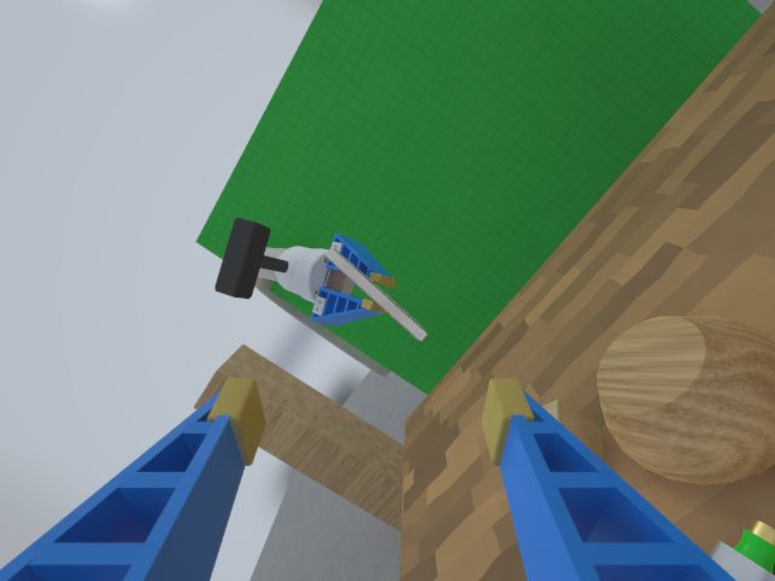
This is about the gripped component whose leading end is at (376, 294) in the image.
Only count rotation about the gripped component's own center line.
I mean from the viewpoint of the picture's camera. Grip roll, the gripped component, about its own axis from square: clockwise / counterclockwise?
Clockwise

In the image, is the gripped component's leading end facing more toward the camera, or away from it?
Toward

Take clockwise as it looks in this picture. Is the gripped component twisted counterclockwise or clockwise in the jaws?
Clockwise

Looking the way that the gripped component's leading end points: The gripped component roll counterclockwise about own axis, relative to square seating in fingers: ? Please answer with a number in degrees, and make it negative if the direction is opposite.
+26
